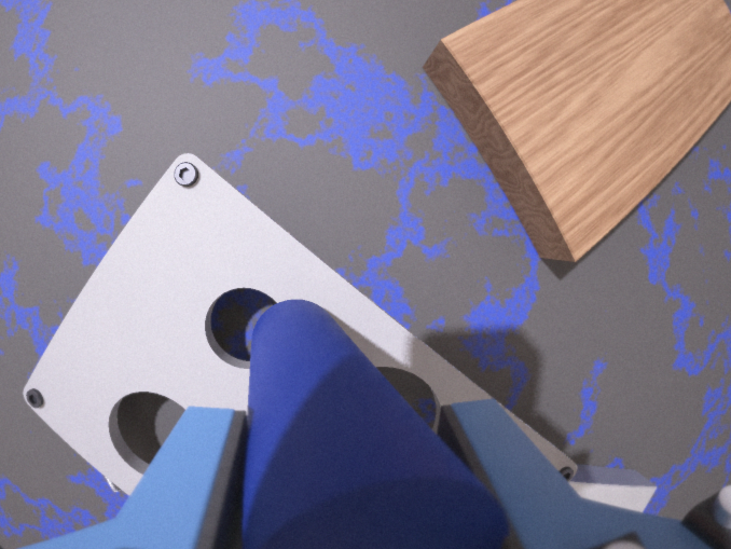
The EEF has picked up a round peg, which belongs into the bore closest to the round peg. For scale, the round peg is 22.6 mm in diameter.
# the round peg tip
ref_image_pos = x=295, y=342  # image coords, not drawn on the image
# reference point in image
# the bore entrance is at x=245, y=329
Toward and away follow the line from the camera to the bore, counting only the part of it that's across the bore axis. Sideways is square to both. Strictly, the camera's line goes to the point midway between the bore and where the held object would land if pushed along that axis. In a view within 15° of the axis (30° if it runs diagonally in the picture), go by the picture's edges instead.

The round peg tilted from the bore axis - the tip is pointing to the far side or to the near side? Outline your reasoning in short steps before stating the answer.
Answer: Tip at x=295, y=342
50 mm back along its center line: x=327, y=432
If it were straight, that would be at x=280, y=435
The difference has a component of 17.6 px to the near side
At about 6.17 px/mm, that's 17.6 / 6.17 = 2.9 mm
Its tail end leans asin(2.9 / 50) = 3° that way, so its tip points to the far side
So: Far side
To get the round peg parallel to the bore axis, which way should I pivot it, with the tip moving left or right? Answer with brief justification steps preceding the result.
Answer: Tip at x=295, y=342
50 mm back along its center line: x=327, y=432
If it were straight, that would be at x=280, y=435
The difference has a component of 41.2 px right
At about 7.03 px/mm, that's 41.2 / 7.03 = 5.9 mm
Its tail end leans asin(5.9 / 50) = 7° that way, so its tip points left
So: Right
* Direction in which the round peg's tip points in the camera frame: [-0.14, 0.00, 0.99]
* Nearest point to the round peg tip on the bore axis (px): x=241, y=335
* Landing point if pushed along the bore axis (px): x=296, y=336
